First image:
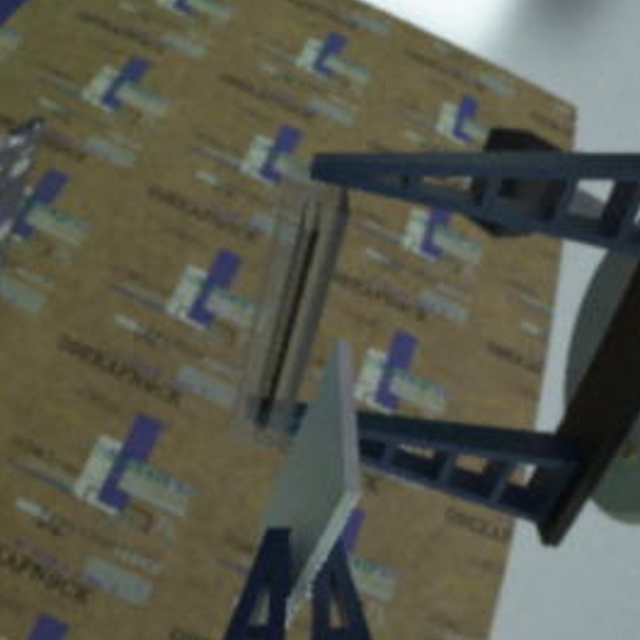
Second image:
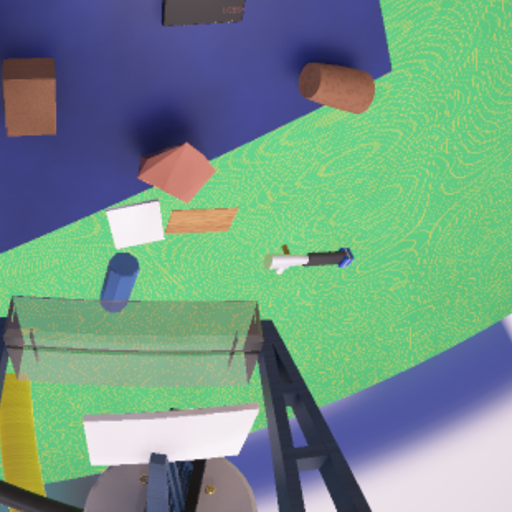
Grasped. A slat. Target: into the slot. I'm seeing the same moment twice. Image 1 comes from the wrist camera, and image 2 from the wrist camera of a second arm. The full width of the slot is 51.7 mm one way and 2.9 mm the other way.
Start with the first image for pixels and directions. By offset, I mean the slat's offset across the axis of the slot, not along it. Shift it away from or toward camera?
Toward
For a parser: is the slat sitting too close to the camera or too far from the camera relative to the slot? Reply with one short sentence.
It is too far from the camera.
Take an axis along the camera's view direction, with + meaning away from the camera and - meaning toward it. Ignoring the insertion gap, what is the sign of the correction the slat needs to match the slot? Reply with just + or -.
-
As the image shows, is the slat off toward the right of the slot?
Yes
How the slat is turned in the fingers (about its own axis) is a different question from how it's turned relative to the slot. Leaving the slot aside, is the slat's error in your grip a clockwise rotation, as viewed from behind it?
Yes
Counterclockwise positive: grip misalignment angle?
-16.8°
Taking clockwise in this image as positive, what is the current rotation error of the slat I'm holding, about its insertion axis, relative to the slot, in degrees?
+4.7°
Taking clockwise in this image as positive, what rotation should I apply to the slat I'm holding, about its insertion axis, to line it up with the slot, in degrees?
-4.7°
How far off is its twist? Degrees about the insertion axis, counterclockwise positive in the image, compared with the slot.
-4.7
